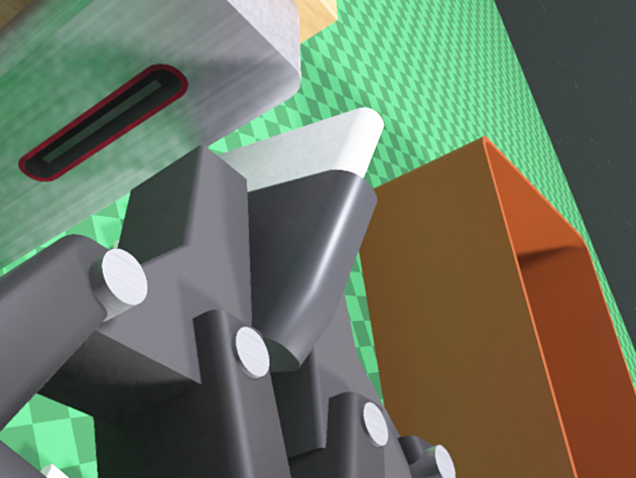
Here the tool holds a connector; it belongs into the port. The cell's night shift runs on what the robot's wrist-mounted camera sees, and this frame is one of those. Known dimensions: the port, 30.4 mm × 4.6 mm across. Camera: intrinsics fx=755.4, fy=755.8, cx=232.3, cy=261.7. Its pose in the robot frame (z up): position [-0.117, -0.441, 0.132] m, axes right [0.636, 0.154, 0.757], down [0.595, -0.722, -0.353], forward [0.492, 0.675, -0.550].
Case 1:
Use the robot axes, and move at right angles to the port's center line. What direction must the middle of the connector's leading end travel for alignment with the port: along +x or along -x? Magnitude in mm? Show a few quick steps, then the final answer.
Move right ≈ -25.8 mm, along [0.71, 0.14, 0.69]
Move to the far side ≈ 4.6 mm, along [0.67, 0.13, -0.73]
x: -25.8 × 0.71 + 4.6 × 0.67 = -15.2 mm
=> -x, 15.2 mm
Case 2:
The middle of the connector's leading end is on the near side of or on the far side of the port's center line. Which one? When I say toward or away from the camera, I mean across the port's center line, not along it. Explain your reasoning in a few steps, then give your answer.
Leading end at x=286, y=145, port at x=97, y=128
Gap along the axis ≈ 4.3 mm
Pushed straight in, it lands at x=286, y=121
Its miss has a component of 23.9 px to the near side
Scale that way ≈ 5.15 px/mm
Offset = 23.9 / 5.15 = 4.6 mm
=> Near side
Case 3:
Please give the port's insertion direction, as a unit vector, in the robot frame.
[-0.20, 0.98, 0.00]
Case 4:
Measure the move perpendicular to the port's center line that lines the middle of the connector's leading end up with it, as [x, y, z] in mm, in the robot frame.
[-15.3, -3.1, -21.1]
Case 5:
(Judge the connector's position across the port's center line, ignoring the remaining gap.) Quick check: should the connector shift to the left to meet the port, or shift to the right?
It should shift to the left.
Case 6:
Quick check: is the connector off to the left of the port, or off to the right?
It's off to the right.
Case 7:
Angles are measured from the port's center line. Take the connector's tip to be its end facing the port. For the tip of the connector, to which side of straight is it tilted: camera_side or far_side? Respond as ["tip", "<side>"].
["tip", "camera_side"]
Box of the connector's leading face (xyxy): [206, 107, 383, 175]
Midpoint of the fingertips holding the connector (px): x=238, y=223
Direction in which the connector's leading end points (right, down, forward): [0.37, -0.77, 0.52]
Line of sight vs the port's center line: 47°
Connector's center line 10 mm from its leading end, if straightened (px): x=287, y=203
